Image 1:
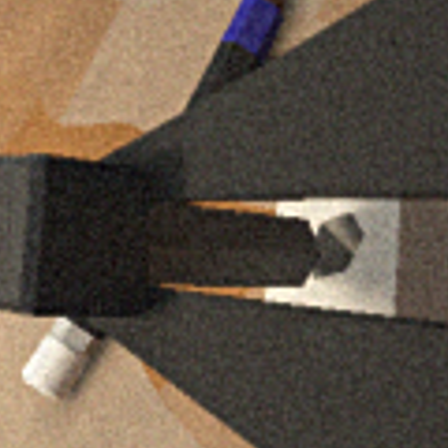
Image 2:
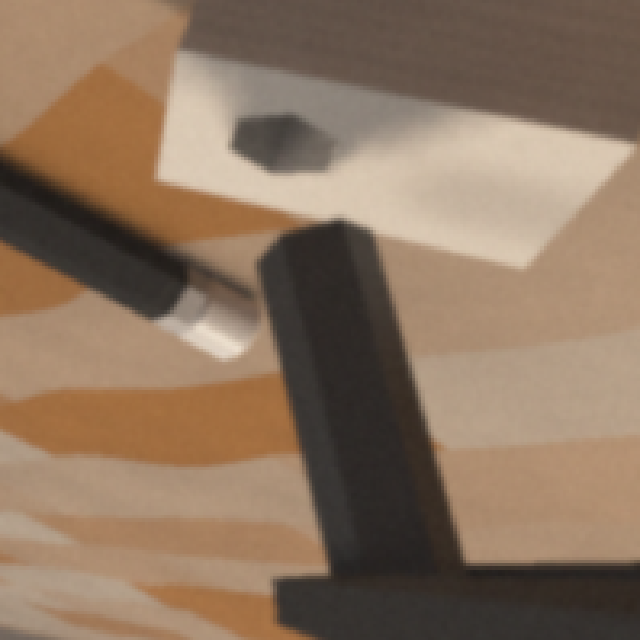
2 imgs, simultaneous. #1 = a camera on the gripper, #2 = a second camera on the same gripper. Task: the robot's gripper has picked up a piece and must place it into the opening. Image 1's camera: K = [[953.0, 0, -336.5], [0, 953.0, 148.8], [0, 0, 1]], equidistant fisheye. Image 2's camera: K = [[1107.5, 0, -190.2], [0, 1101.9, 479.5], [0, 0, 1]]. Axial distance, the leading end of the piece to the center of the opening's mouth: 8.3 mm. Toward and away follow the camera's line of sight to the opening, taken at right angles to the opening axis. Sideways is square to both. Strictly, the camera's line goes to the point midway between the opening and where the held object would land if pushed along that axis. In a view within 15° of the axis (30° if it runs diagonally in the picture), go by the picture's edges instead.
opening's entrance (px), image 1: (333, 245)
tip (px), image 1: (290, 252)
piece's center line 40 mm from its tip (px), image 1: (86, 238)
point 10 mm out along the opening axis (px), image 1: (294, 208)
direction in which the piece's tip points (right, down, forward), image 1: [0.93, 0.10, 0.35]
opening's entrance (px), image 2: (281, 145)
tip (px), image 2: (312, 244)
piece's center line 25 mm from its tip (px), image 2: (379, 504)
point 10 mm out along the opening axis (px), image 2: (248, 239)
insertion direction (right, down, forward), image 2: [0.37, -0.91, 0.16]
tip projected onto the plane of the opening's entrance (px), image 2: (339, 165)
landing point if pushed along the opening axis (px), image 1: (323, 282)
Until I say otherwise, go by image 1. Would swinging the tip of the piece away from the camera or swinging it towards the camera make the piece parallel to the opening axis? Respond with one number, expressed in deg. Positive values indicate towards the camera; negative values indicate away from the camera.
22
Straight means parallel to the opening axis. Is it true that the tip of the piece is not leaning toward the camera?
Yes
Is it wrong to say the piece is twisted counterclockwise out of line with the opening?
Yes
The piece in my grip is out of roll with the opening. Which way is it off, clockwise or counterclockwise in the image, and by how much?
Clockwise, by 16°.
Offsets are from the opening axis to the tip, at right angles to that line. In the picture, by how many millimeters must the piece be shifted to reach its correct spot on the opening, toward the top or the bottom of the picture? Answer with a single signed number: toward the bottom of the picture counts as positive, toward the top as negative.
-4.6 mm
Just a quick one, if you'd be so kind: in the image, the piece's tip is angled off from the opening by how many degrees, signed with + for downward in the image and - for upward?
-18°
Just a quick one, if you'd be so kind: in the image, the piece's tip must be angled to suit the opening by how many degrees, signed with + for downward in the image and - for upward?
+18°
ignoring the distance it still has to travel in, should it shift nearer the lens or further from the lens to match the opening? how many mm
further from the lens, 3.1 mm
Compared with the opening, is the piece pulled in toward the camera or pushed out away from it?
Pulled in
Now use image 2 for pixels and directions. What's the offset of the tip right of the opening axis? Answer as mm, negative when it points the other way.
5.4
